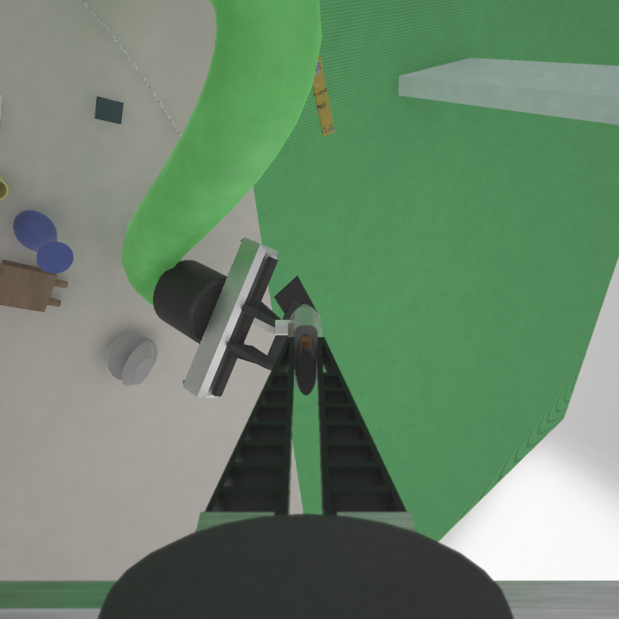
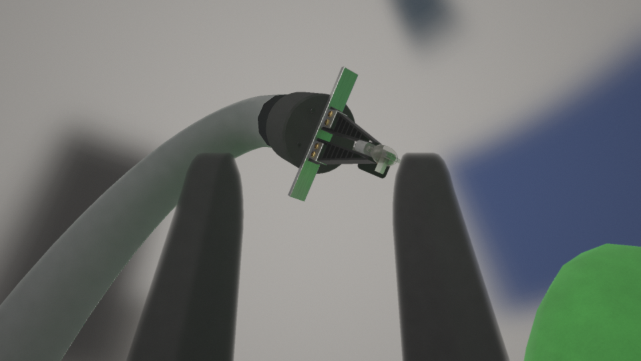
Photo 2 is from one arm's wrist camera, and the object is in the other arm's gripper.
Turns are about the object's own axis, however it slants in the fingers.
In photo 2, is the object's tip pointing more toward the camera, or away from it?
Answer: Toward
